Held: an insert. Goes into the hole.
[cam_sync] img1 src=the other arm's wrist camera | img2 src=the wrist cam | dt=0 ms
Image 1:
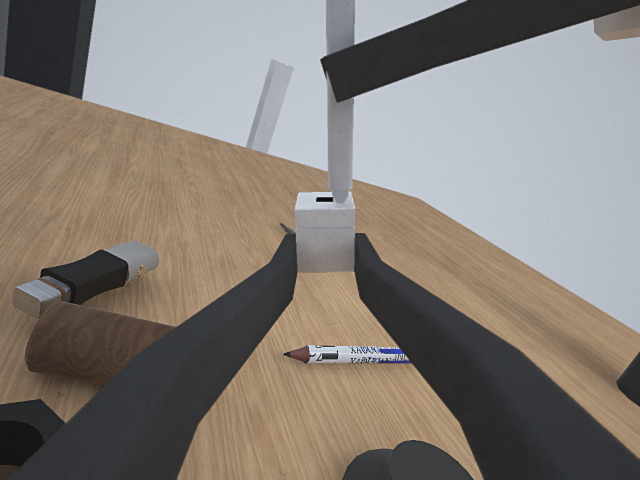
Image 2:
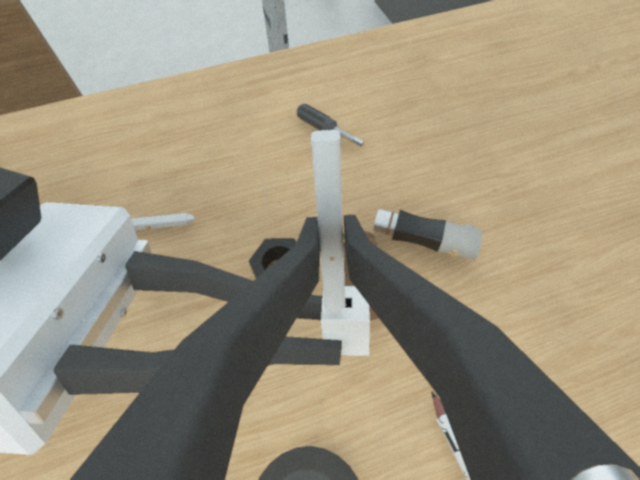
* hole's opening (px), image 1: (324, 199)
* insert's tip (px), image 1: (339, 202)
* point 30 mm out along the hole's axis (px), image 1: (323, 108)
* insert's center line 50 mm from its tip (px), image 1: (340, 35)
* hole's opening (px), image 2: (345, 302)
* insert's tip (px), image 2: (335, 311)
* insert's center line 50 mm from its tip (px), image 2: (329, 210)
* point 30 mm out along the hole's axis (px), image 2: (343, 247)
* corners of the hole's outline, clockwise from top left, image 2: (338, 297), (352, 297), (352, 307), (338, 307)
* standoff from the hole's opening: 0.2 mm
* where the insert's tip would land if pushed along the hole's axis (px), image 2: (335, 311)
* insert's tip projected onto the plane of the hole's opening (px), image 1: (339, 202)

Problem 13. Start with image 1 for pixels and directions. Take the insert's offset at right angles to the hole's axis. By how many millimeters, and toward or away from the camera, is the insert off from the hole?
4.0 mm toward the camera.

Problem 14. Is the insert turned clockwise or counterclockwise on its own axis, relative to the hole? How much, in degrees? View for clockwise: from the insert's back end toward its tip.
counterclockwise, 2.2°

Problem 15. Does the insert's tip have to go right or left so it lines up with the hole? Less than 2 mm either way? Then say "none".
left

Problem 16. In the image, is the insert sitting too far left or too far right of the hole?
Right

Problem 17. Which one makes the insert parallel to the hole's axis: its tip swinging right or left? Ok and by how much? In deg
0.0°

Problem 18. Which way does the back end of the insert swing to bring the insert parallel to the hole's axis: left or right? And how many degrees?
0.0°

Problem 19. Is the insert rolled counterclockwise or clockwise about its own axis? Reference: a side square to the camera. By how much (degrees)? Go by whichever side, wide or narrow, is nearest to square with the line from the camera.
Can't tell exactly from this view: probably between 20.0° clockwise and 11.0° counterclockwise. I'd look again from closer, or from another side.
